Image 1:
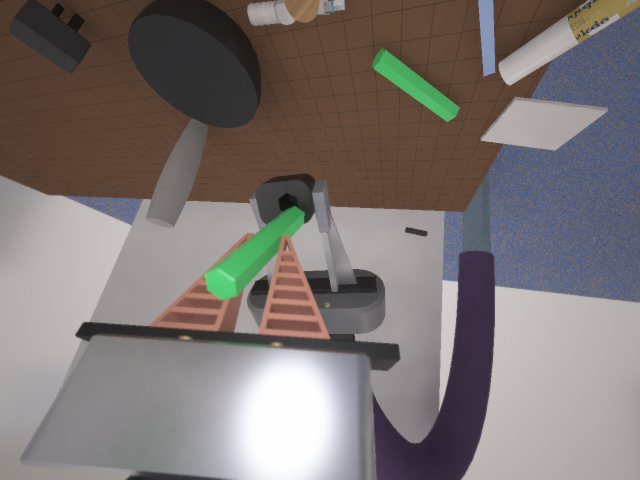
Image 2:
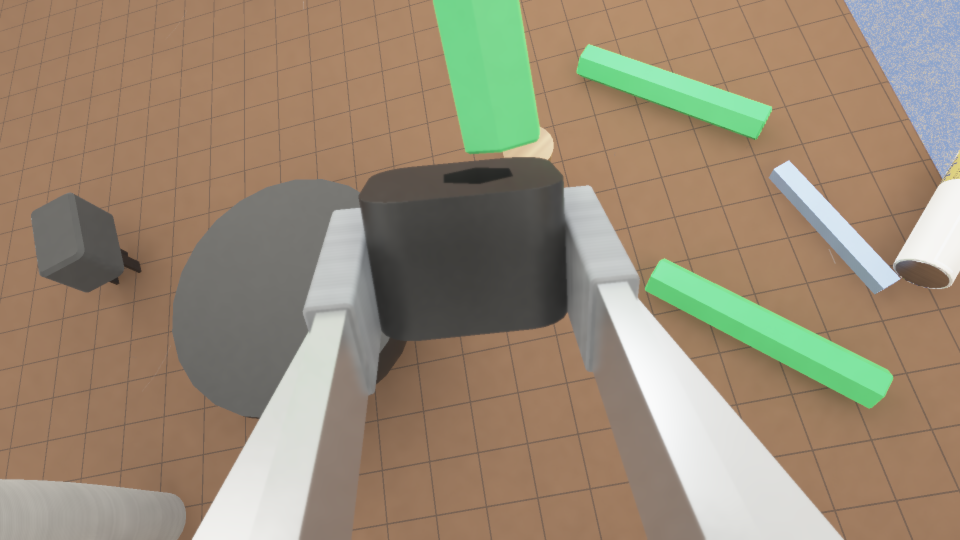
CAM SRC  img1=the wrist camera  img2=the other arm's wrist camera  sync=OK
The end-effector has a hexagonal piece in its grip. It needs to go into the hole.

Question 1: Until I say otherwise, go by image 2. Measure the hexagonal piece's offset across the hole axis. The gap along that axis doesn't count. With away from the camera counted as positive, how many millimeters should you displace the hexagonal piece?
7 mm
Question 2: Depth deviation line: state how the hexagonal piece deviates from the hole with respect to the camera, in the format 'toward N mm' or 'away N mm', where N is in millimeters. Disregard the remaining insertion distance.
toward 7 mm
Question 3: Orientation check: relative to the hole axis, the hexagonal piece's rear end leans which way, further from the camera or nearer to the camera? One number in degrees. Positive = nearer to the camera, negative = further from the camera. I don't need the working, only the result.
+1
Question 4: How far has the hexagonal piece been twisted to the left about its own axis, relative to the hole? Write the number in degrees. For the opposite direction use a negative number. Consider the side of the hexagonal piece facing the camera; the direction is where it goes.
+10
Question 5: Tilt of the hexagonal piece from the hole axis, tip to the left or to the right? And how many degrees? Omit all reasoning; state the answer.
right, 7°
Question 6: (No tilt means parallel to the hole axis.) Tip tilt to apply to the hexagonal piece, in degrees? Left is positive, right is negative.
+7°
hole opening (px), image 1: (288, 203)
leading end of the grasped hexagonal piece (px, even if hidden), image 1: (295, 216)
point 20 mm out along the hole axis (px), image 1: (280, 212)
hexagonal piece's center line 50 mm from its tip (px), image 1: (261, 247)
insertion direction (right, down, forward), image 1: [0.15, -0.40, 0.91]
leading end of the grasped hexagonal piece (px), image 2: (504, 144)
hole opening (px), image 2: (477, 175)
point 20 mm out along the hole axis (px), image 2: (468, 72)
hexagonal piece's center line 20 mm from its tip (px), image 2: (482, 31)
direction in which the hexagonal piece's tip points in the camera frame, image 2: [0.20, 0.91, 0.37]
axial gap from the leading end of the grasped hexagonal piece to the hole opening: 7 mm
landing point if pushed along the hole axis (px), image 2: (506, 180)
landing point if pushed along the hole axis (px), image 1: (297, 213)
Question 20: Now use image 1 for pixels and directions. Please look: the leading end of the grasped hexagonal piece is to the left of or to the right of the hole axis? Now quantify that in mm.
right, 6 mm
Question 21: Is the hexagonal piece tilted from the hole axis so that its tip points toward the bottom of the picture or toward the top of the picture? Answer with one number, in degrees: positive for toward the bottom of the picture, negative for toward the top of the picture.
-1
